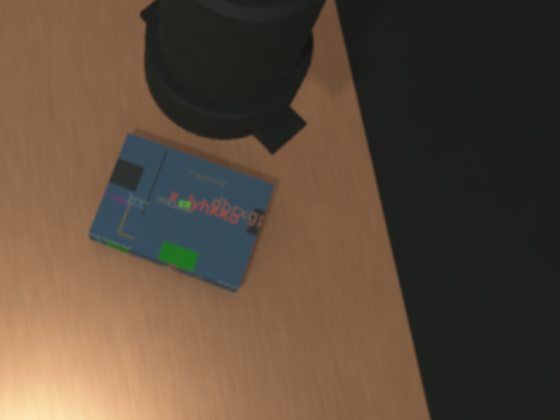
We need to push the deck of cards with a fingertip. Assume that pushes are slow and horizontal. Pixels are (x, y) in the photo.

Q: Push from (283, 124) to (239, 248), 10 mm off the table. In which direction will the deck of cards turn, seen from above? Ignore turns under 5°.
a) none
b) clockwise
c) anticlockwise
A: b

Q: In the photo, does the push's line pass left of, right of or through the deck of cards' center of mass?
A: Right of it

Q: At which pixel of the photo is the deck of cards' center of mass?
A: (181, 212)

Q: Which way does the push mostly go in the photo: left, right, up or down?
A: down
